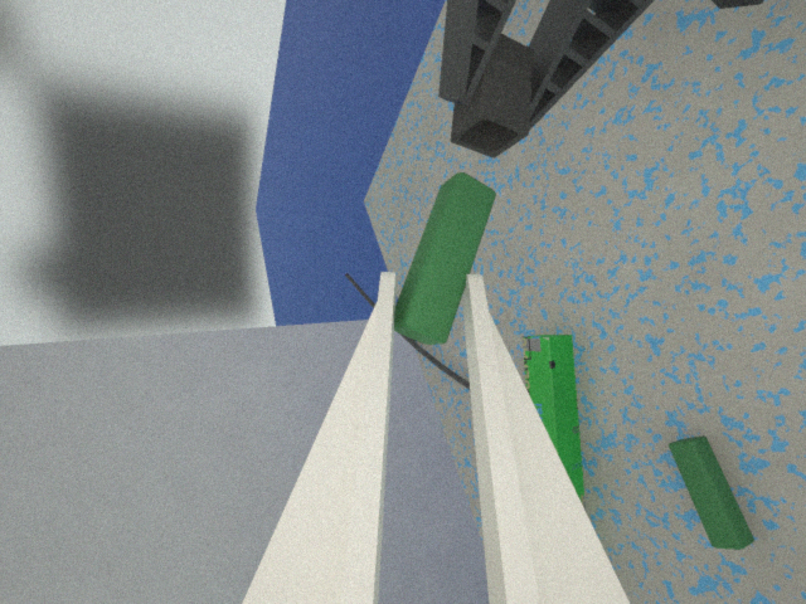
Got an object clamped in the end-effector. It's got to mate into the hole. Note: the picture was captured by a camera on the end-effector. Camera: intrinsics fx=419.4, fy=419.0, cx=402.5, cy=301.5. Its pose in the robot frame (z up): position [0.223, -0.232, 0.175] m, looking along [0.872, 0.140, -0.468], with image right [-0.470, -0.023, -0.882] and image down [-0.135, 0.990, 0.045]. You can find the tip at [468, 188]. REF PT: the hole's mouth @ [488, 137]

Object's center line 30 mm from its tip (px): [426, 307]
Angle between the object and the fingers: 34.2°
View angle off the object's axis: 59.3°
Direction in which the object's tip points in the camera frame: [0.34, -0.91, 0.24]
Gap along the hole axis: 15.5 mm
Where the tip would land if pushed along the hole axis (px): [474, 127]
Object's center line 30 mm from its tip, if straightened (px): [456, 316]
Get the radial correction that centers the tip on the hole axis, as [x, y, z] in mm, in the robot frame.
[0.9, 1.4, -5.1]
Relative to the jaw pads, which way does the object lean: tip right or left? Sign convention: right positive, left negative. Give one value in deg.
18.1
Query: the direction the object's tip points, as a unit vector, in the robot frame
[0.17, -0.88, -0.45]
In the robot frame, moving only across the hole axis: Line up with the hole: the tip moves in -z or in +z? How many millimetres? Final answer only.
-z, 5.1 mm
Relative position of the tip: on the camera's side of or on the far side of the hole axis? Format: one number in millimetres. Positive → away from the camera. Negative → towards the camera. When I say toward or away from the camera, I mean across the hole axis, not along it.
-4.0
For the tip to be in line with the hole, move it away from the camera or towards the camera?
Away
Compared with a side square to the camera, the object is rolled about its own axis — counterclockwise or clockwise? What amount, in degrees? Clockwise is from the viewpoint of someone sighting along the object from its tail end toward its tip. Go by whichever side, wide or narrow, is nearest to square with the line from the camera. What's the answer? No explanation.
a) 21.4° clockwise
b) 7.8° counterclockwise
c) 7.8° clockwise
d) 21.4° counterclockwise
a
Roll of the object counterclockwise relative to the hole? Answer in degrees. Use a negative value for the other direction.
2.6
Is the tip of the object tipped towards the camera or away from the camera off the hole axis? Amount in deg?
Away, 6.4°
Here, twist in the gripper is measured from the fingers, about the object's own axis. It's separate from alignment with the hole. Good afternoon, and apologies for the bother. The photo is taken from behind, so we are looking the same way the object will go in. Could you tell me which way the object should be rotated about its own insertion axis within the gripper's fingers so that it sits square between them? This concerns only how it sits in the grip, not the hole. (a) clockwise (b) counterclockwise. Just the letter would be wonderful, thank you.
b
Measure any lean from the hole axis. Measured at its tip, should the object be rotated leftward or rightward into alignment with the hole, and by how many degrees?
Leftward, 12.8°
